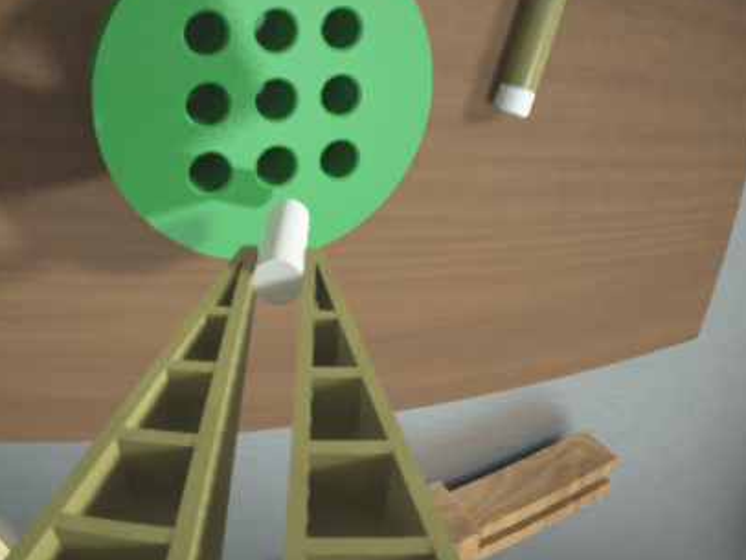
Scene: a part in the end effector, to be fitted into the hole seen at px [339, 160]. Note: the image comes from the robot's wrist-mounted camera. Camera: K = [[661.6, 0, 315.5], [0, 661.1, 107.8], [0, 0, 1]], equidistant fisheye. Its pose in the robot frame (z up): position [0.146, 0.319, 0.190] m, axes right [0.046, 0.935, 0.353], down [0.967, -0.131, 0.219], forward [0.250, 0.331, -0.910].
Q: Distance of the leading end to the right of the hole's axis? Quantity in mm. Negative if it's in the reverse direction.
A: -20.0
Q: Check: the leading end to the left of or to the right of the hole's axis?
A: Left
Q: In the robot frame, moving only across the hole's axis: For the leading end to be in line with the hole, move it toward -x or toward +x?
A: -x
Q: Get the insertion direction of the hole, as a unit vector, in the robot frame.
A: [0.00, 0.00, -1.00]
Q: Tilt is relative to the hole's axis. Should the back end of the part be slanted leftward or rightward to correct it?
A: It should be slanted rightward.
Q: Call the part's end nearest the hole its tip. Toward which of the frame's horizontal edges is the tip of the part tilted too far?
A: Toward the bottom edge
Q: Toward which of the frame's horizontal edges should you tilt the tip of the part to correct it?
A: Toward the top edge
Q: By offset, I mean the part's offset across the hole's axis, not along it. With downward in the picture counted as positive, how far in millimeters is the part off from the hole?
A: +8.2 mm
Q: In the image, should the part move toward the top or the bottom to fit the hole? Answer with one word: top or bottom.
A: top
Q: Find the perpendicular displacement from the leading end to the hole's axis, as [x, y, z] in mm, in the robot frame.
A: [-7.2, 20.4, 0.0]
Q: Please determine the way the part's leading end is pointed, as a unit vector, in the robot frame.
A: [0.07, 0.36, -0.93]
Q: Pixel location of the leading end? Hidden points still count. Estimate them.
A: (288, 216)
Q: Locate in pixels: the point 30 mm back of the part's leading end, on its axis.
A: (280, 264)
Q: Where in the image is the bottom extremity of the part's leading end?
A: (288, 233)
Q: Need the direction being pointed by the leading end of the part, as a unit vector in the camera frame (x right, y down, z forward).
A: [0.01, -0.18, 0.98]
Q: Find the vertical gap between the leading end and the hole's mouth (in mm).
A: 14.7 mm
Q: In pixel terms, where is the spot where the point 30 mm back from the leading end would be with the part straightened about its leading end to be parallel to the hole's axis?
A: (332, 267)
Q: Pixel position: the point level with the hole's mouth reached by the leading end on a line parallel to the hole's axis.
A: (271, 196)
